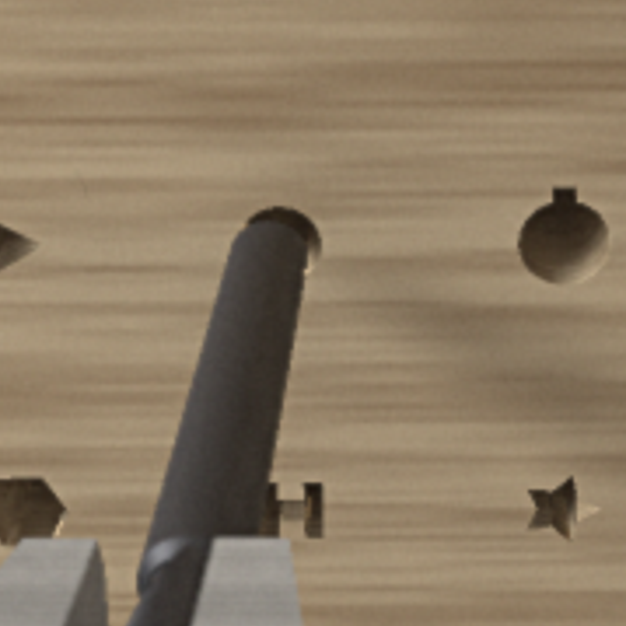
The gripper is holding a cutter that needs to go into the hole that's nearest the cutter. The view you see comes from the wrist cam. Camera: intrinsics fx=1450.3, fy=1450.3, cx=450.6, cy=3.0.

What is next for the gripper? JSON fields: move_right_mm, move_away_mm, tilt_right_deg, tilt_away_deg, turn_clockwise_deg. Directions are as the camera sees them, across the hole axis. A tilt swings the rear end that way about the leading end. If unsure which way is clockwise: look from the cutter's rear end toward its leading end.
{"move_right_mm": 0.5, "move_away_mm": 0.2, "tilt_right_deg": -1, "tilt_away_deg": -1, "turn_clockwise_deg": 0}
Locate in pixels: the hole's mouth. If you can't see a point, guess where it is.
(280, 244)
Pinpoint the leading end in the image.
(269, 253)
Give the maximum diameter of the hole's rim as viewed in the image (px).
82
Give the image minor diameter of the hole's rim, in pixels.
74
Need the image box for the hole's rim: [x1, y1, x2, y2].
[239, 207, 321, 281]
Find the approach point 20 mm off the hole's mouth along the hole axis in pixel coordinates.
(233, 433)
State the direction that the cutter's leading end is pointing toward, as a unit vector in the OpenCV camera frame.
[-0.01, -0.30, 0.95]
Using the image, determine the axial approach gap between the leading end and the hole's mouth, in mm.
2
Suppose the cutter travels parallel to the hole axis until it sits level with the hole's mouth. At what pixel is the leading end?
(273, 239)
